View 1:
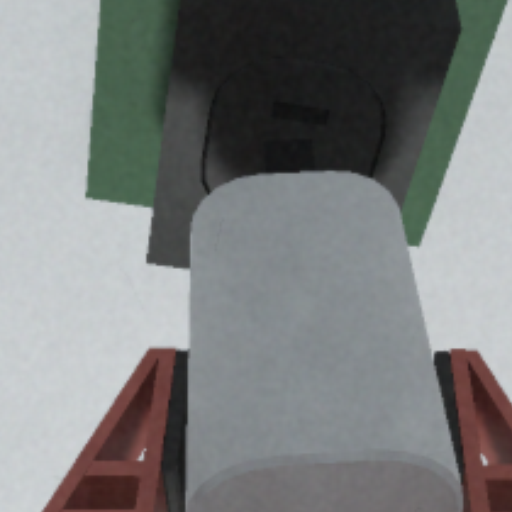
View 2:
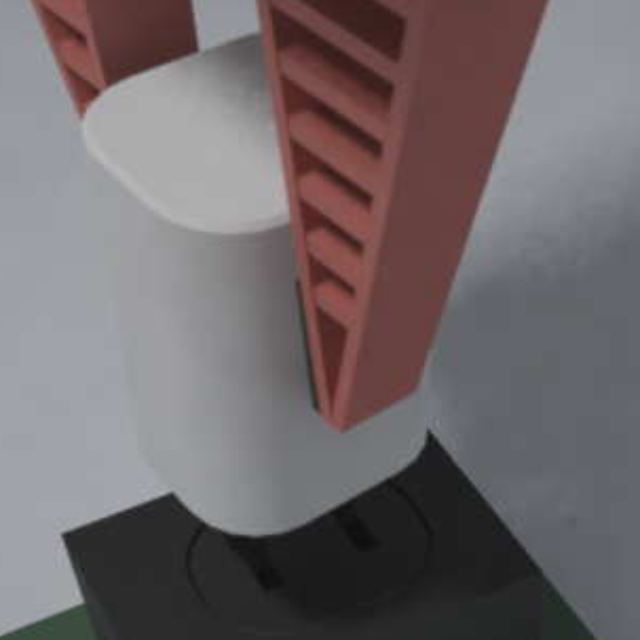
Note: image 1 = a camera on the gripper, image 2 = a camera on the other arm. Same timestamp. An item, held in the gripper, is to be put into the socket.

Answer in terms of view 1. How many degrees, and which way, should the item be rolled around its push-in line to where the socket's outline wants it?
11° clockwise.
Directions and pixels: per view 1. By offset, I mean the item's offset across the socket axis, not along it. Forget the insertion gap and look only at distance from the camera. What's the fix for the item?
Move it toward the camera.
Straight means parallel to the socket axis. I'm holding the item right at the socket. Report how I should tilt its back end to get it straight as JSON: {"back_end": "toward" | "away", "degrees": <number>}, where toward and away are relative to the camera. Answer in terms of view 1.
{"back_end": "away", "degrees": 2}
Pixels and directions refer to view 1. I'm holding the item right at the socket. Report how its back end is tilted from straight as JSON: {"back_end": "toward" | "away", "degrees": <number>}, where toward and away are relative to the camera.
{"back_end": "toward", "degrees": 2}
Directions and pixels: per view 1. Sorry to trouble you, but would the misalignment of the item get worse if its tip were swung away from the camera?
Yes
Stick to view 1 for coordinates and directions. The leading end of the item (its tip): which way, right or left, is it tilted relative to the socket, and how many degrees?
Left, 5°
